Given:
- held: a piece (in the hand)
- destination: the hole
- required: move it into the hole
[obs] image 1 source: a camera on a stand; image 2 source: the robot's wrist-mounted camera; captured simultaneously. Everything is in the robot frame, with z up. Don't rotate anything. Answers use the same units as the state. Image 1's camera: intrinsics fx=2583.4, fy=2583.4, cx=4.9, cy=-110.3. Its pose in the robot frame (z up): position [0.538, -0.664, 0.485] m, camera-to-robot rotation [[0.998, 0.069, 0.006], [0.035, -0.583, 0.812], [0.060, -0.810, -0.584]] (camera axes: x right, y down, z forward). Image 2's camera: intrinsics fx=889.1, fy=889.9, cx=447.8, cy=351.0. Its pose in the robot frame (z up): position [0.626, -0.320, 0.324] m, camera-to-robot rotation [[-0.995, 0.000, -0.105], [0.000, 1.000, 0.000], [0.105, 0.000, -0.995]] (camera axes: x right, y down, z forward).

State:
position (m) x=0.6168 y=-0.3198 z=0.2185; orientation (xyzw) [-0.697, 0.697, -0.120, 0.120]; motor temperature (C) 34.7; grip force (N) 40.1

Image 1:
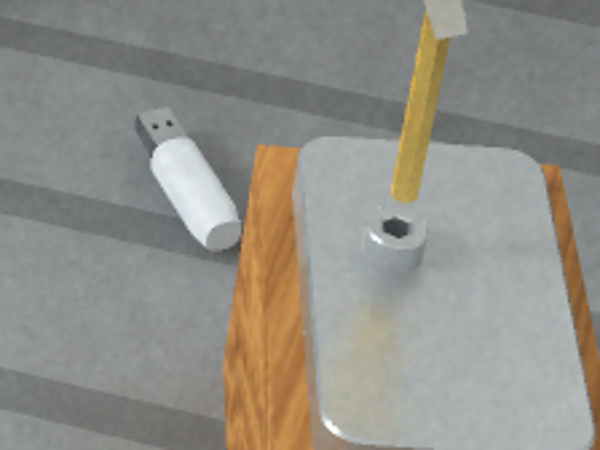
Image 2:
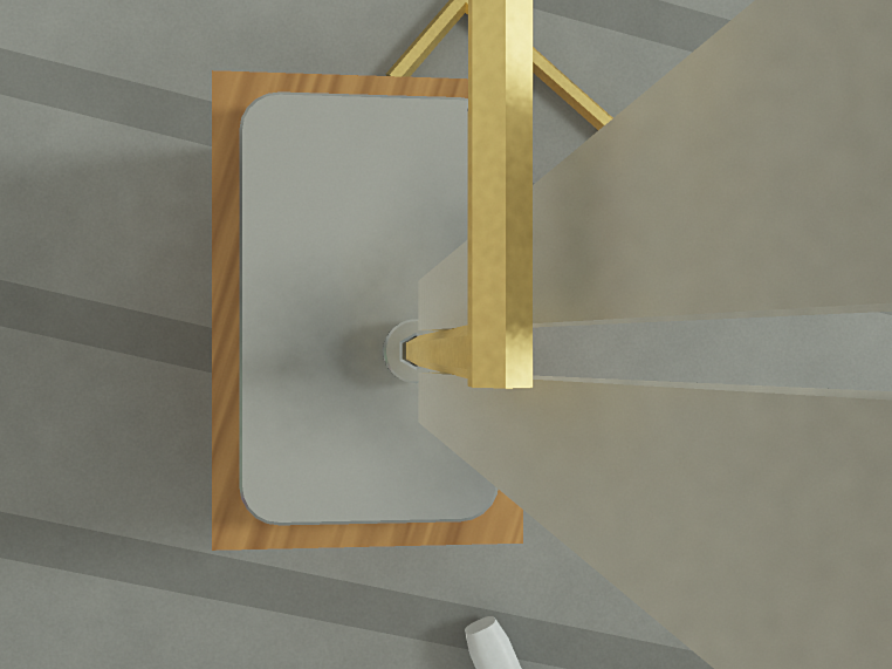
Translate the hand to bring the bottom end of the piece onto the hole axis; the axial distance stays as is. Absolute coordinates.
x=0.6168 y=-0.3198 z=0.2185
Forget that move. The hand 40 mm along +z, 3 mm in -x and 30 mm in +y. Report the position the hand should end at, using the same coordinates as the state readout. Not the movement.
x=0.6138 y=-0.2898 z=0.2585
